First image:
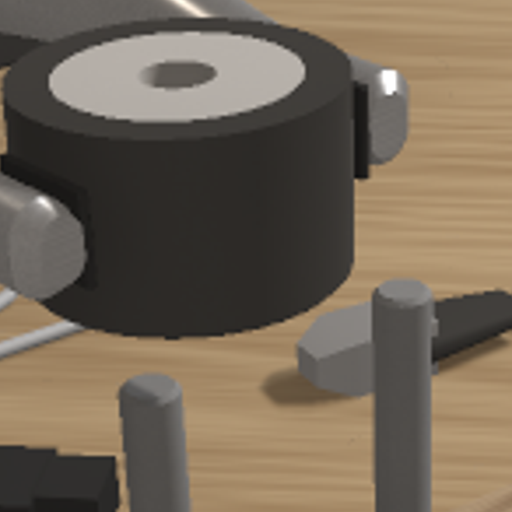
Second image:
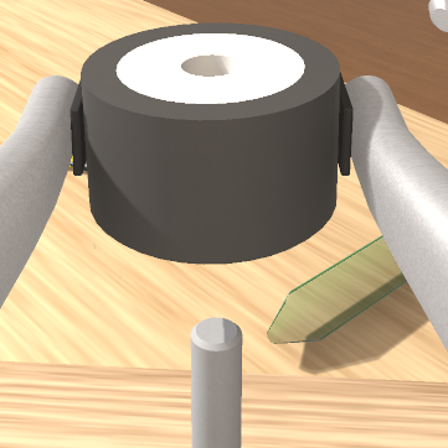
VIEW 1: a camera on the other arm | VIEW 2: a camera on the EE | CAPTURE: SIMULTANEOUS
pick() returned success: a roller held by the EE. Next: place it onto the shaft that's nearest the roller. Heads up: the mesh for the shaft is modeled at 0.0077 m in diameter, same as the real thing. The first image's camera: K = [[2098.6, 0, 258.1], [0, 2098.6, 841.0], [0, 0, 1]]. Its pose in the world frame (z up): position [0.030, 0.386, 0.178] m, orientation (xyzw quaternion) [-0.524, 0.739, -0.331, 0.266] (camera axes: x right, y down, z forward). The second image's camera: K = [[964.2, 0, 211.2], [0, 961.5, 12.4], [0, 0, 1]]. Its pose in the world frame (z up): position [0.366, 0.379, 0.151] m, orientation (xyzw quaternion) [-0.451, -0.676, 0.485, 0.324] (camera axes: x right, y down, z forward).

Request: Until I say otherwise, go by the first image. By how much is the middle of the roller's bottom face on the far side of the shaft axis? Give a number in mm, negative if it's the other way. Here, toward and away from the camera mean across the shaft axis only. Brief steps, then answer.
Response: The first image: bottom at (188, 269), shaft at (149, 385)
The second image: bottom at (213, 197), shaft at (216, 330)
Let g be the gap along the axis, d the offset away from the first image's camera, and s the offset to the right in the first image
s ≈ 5.6 mm
In the first image it looks 12.4 mm out along the axis: 0.89 g + 0.46 d - 0.01 s = 12.4
In the second image it looks 19.1 mm out along the axis: 0.8 g - 0.48 d + 0.36 s = 19.1
Solving: g = 17.4 mm, d = -6.6 mm
Answer: -6.6
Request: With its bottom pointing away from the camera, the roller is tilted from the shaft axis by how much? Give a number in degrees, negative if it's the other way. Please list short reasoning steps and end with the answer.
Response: Bottom at (188, 269)
20 mm back along its center line: (177, 91)
If it were straight, that would be at (175, 92)
The difference has a component of 0.9 px away from the camera
At about 3.42 px/mm, that's 0.9 / 3.42 = 0.3 mm
Its rear end leans asin(0.3 / 20) = 1° that way, so its bottom points toward the camera
Answer: -1
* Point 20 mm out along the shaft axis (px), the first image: (135, 226)
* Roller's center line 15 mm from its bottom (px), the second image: (211, 107)
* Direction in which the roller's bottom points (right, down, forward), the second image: [0.02, 0.95, 0.32]
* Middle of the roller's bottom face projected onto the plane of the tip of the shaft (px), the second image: (213, 295)
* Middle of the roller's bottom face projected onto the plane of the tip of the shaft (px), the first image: (198, 408)
